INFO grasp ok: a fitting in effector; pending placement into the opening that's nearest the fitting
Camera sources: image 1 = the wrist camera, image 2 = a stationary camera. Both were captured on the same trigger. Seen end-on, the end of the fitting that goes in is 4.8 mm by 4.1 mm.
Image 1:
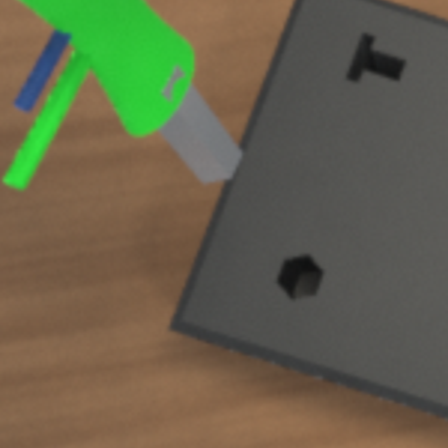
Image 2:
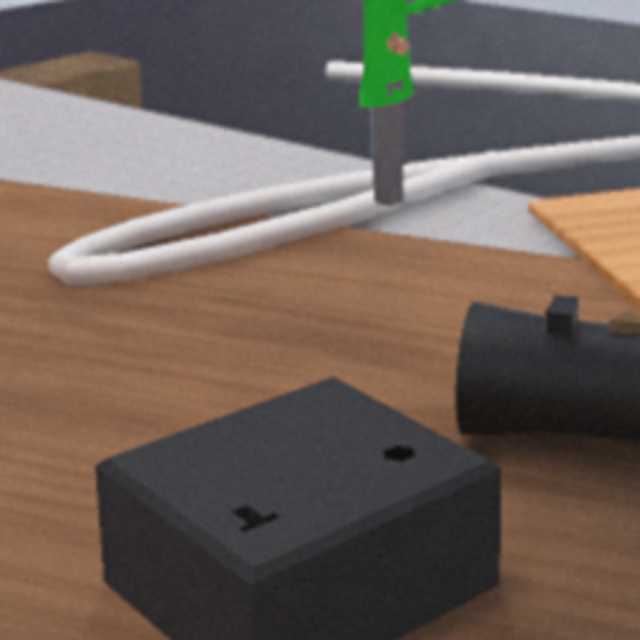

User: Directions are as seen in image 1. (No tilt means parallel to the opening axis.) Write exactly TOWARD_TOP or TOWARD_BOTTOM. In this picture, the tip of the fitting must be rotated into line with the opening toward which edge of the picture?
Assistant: TOWARD_TOP
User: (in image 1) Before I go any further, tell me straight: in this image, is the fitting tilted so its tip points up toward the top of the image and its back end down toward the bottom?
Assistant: No
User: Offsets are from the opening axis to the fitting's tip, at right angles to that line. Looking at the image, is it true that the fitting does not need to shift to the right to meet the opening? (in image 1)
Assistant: No
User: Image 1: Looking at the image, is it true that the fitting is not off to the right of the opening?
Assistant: Yes
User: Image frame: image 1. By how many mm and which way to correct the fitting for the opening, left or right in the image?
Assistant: 2.3 mm right
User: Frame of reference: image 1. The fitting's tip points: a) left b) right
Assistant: b
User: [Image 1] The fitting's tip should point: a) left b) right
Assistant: a
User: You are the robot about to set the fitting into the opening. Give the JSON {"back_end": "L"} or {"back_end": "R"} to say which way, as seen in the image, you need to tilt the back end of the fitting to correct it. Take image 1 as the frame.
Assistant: {"back_end": "R"}
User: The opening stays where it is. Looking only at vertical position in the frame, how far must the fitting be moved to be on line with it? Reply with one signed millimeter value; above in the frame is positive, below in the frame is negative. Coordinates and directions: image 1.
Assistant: -5.5 mm
